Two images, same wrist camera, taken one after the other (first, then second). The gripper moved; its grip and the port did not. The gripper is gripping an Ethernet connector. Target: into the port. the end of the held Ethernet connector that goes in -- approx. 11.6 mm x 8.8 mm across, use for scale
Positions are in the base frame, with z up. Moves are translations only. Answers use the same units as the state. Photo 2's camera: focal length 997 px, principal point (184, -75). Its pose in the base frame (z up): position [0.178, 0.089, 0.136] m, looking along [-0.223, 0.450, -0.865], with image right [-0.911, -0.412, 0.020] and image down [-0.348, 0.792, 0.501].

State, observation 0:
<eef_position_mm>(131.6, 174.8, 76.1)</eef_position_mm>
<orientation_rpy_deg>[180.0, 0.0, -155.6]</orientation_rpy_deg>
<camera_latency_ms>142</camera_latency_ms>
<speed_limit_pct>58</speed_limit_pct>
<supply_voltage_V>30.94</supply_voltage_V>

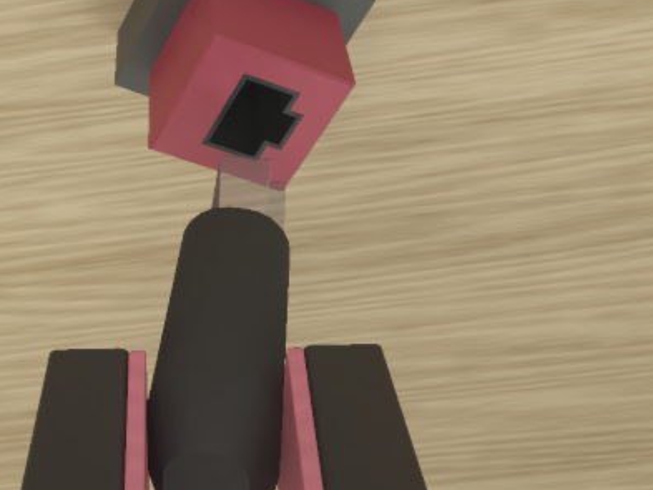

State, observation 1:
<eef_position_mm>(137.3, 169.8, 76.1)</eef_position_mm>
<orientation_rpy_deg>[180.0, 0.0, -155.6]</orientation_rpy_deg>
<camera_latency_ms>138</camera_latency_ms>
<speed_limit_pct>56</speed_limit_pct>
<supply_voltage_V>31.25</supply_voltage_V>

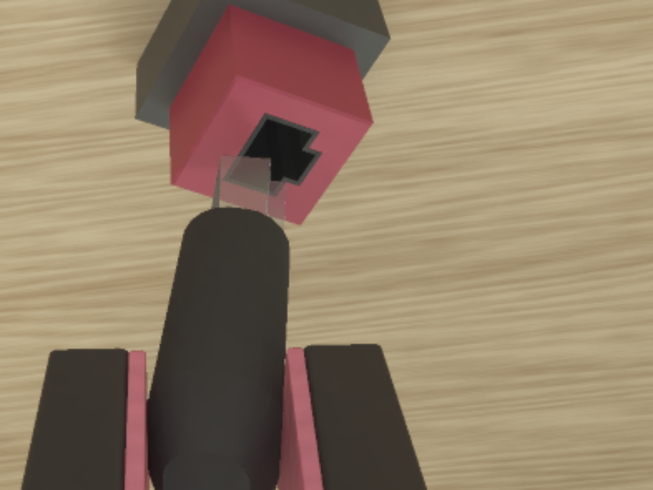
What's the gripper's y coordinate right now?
169.8 mm
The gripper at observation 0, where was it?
(131.6, 174.8, 76.1)
